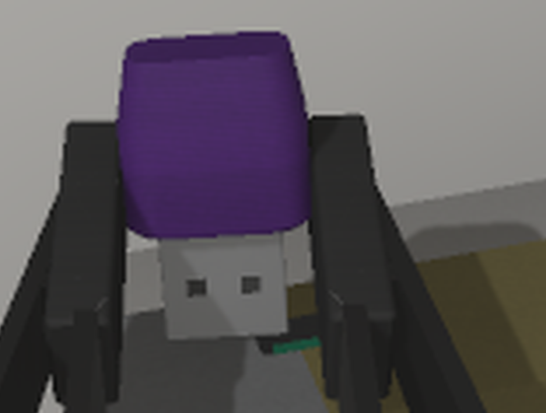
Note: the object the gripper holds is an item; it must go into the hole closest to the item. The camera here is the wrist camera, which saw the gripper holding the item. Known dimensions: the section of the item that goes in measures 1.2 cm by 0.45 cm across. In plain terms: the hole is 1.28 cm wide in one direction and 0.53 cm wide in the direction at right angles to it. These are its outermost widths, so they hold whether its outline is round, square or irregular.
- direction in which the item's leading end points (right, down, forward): [0.08, 0.93, 0.35]
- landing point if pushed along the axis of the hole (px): [228, 332]
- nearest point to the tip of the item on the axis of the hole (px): [318, 325]
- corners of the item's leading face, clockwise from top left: [168, 321], [286, 314], [288, 335], [167, 342]
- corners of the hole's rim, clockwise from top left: [249, 325], [371, 302], [388, 333], [262, 357]
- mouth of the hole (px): [318, 329]
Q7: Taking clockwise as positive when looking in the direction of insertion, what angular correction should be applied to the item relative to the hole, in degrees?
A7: -12°
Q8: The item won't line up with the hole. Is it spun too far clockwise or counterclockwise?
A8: It's spun 12° too far clockwise.
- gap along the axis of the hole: 0.6 mm
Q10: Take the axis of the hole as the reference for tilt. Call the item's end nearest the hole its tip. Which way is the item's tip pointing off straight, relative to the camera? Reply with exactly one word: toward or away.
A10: toward
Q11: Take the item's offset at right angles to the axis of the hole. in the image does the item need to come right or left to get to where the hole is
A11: right
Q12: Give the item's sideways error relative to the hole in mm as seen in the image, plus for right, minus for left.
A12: -9.0 mm
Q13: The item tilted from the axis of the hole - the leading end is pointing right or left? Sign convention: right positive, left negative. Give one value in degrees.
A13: 1
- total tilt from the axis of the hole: 11 degrees
